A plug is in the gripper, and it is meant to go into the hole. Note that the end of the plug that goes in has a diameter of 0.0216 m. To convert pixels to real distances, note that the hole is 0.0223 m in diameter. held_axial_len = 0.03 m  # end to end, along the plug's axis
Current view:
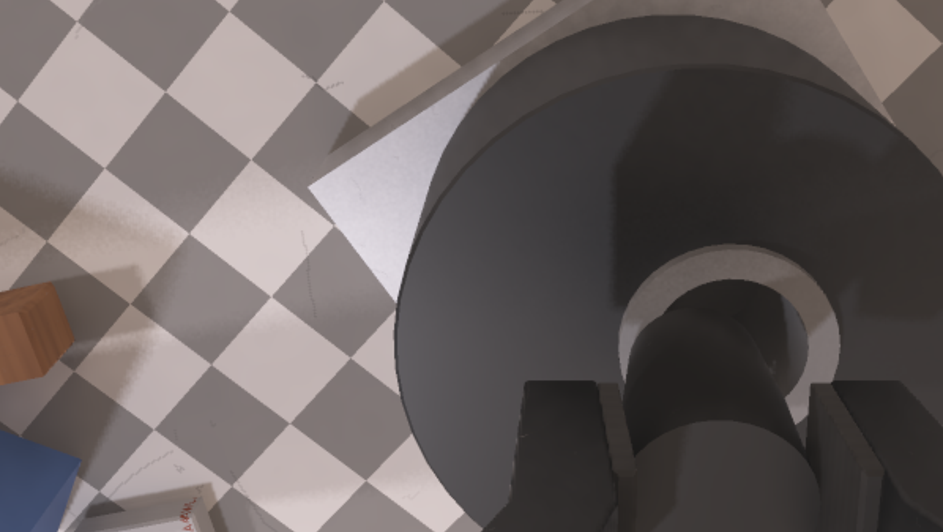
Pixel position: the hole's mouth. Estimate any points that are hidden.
(729, 351)

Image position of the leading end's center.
(693, 365)

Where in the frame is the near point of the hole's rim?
(708, 282)

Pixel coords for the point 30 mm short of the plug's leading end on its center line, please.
(717, 505)

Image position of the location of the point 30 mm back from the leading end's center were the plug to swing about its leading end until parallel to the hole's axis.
(728, 495)

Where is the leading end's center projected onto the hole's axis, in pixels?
(731, 357)

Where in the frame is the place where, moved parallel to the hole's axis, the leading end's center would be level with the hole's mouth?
(691, 358)

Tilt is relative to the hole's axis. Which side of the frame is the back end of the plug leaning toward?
Left

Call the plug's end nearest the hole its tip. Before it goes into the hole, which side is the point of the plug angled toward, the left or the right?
It's angled toward the right.

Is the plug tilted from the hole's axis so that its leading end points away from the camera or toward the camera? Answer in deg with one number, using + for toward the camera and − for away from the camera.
1.9

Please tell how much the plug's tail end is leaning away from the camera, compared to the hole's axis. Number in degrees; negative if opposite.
1.9
